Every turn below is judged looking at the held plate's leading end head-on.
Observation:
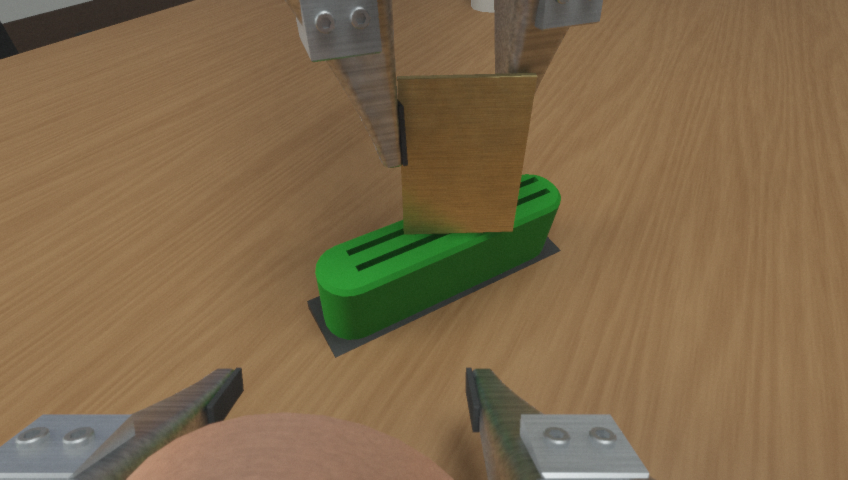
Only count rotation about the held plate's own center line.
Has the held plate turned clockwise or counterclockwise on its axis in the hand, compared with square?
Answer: Counterclockwise
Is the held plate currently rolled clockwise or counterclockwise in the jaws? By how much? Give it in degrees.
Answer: 16 degrees counterclockwise
